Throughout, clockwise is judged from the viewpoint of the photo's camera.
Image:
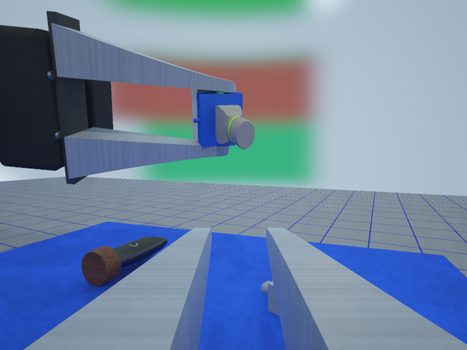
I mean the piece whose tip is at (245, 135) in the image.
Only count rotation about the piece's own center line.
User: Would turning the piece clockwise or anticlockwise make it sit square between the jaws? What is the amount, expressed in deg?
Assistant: 5° clockwise
